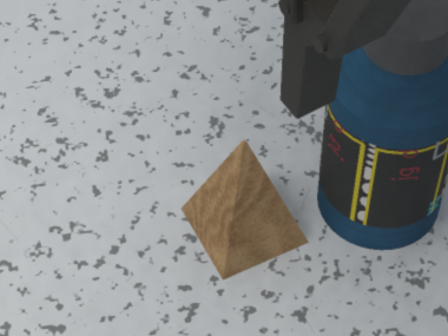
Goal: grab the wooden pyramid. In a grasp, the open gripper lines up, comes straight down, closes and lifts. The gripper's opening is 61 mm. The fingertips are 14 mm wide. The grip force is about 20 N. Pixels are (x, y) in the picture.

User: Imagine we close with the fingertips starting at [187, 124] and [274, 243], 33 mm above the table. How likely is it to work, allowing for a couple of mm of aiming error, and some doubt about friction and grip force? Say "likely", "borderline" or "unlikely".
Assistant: likely
